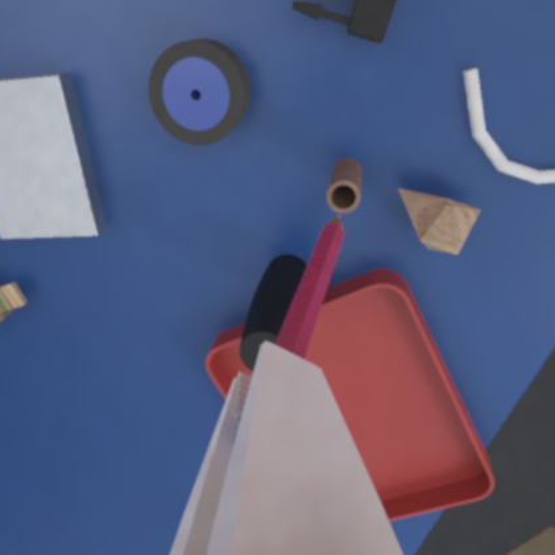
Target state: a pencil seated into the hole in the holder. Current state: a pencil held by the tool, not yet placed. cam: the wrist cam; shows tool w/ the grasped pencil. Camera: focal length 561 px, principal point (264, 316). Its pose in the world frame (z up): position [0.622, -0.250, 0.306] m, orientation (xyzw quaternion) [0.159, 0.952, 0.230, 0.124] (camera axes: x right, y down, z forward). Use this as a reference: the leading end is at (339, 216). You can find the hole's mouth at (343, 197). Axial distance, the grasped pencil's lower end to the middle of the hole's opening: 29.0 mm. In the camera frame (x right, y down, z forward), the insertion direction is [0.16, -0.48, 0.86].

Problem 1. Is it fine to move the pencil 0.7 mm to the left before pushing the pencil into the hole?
No. That move goes the wrong way. Swing the pencil's back end 5.0 degrees to the right and 5.3 degrees toward the viewer, pivoting on its leading end. Move the pencil 0.7 mm to the right. Then push it straight in.
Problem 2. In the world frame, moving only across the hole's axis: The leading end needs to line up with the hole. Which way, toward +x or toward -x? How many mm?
0.5 mm -x
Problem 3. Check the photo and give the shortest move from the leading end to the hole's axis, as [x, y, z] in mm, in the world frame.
[-0.5, 0.6, 0.0]
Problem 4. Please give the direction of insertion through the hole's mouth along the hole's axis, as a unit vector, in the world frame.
[0.00, 0.00, -1.00]
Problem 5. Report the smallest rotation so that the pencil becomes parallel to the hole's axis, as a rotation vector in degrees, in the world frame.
[3, -7, 0]
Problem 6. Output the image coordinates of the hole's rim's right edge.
(355, 198)
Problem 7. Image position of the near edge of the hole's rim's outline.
(345, 185)
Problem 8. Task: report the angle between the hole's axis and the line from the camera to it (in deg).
16.8
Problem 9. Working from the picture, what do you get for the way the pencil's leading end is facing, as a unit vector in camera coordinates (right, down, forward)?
[0.25, -0.54, 0.80]
